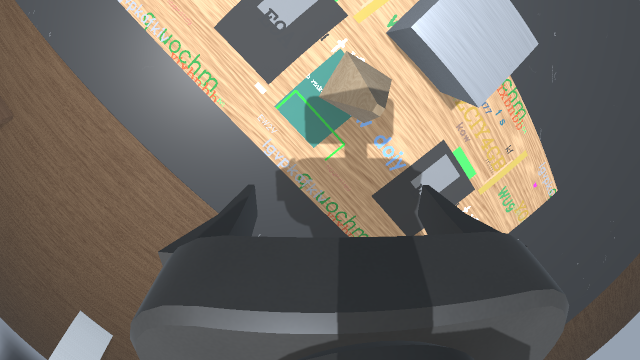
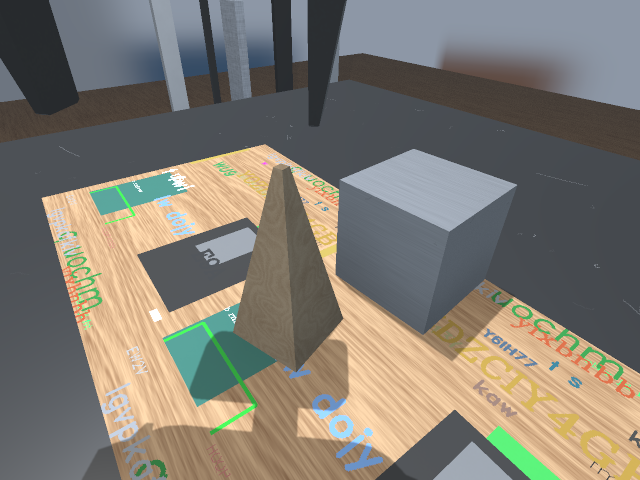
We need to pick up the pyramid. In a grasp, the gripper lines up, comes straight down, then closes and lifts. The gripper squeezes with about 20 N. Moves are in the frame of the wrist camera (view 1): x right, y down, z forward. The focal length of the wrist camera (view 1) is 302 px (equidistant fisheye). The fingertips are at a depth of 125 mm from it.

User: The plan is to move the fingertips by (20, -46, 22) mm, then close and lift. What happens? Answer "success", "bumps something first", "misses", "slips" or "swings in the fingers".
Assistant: success

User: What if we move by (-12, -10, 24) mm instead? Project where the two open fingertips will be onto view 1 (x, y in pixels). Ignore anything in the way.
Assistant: (242, 177) and (381, 177)

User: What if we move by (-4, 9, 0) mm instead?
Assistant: (248, 222) and (411, 221)
